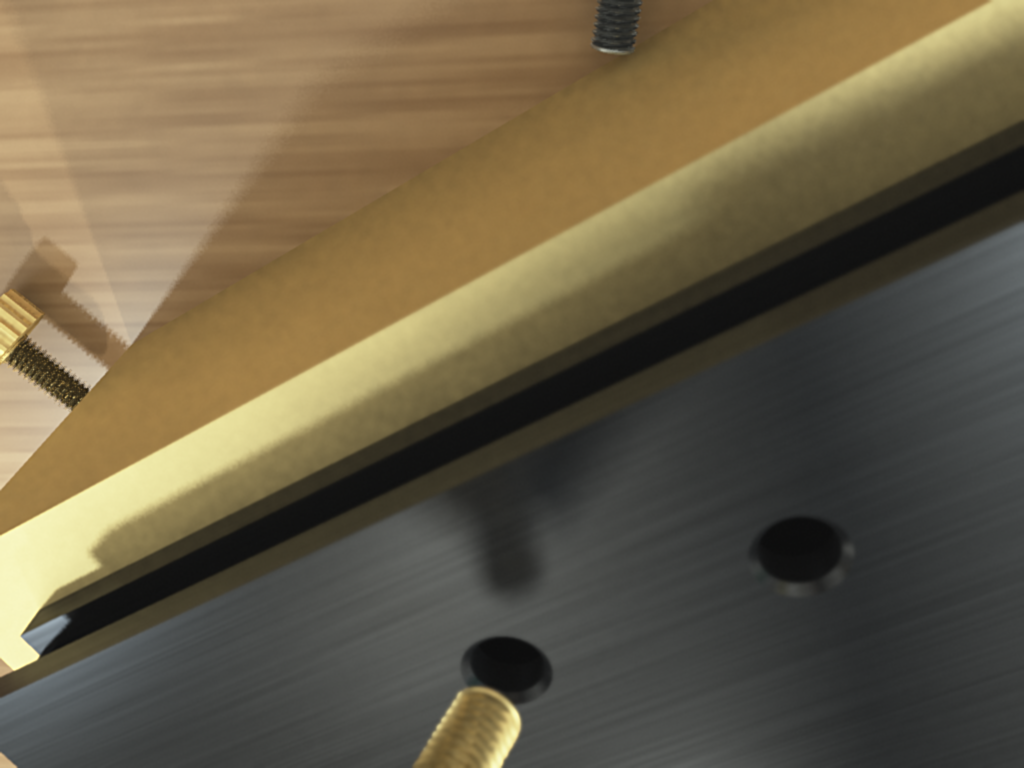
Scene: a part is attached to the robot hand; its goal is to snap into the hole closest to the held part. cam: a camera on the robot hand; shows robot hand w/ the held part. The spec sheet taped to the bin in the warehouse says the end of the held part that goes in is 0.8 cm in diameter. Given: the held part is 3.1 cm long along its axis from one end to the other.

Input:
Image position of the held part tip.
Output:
[489, 713]

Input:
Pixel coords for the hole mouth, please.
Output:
[506, 671]

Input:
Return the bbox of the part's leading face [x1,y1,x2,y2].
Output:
[458, 685, 520, 740]

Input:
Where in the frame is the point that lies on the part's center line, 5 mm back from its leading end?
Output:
[470, 744]

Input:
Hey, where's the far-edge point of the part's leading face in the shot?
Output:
[485, 736]

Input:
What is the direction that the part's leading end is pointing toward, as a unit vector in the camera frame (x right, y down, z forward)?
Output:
[0.40, -0.43, 0.81]

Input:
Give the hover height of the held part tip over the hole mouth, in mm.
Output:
12

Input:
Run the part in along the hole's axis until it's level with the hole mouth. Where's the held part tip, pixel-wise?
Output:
[501, 639]

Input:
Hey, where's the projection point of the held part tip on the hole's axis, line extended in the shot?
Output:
[495, 745]

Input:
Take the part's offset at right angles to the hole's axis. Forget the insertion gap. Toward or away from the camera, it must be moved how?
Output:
Away from the camera

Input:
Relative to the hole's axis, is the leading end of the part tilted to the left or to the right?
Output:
right

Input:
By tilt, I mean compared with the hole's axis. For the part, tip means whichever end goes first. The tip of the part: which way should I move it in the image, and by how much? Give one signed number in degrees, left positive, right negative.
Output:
17.4°

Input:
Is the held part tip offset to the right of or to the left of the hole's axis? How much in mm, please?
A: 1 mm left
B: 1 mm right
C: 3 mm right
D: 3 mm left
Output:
A

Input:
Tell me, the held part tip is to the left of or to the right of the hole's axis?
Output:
left
